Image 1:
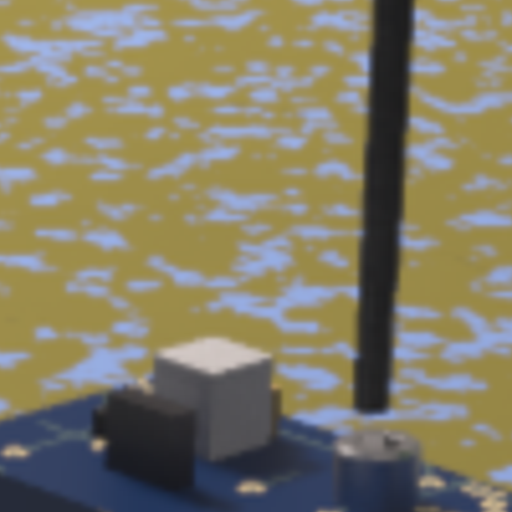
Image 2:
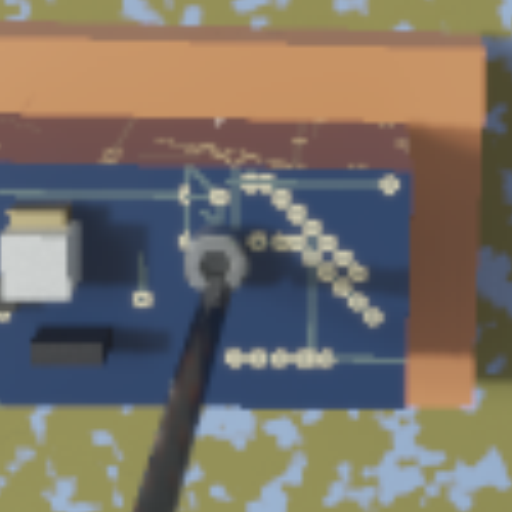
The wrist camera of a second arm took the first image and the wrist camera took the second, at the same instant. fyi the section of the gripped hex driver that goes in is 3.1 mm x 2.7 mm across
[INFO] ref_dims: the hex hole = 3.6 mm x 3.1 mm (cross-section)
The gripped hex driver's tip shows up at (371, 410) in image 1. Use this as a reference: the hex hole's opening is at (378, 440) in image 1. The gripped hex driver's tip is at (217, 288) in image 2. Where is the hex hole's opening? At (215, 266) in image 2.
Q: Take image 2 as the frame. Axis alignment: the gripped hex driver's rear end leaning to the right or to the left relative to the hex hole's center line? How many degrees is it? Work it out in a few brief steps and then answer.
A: Tip at (217, 288)
50 mm back along its center line: (160, 492)
If it were straight, that would be at (160, 492)
The difference has a component of 0.0 px to the left
At about 13.89 px/mm, that's 0.0 / 13.89 = 0.0 mm
Its rear end leans asin(0.0 / 50) = 0° that way
Final answer: 0°
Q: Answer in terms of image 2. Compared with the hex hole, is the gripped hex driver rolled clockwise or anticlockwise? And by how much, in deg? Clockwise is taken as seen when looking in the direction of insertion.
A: Unclear from this view: probably between 14° clockwise and 25° anticlockwise. I'd look again from closer, or from another side.
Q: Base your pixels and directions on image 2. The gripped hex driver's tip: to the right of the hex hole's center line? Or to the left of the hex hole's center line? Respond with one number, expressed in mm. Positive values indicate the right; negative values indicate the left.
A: 0.8
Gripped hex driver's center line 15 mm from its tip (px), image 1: (382, 211)
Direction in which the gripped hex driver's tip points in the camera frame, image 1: [-0.01, 0.89, 0.45]
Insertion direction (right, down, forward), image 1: [-0.01, 0.89, 0.45]
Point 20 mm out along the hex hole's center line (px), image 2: (196, 329)
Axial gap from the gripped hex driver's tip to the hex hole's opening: 2.7 mm
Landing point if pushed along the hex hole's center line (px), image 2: (219, 280)
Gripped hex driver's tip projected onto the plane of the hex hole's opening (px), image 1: (369, 446)
